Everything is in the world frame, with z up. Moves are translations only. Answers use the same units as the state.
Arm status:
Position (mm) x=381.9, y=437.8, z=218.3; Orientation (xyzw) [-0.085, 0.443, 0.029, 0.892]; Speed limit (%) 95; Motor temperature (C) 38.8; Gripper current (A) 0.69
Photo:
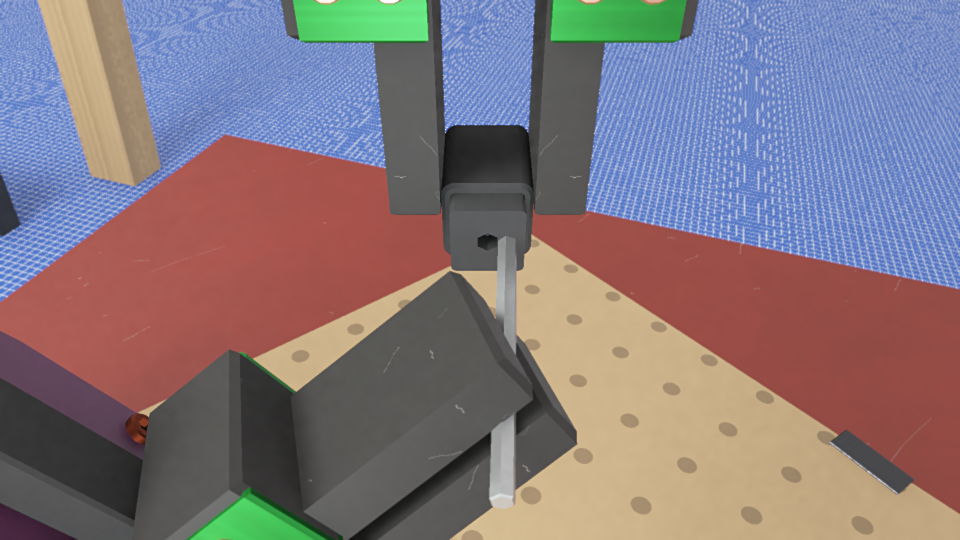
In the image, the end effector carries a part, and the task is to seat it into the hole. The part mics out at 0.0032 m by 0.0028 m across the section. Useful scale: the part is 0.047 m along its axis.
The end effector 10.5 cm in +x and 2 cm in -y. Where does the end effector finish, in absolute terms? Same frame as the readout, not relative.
x=486.9, y=417.8, z=218.3
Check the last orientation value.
[-0.085, 0.443, 0.029, 0.892]
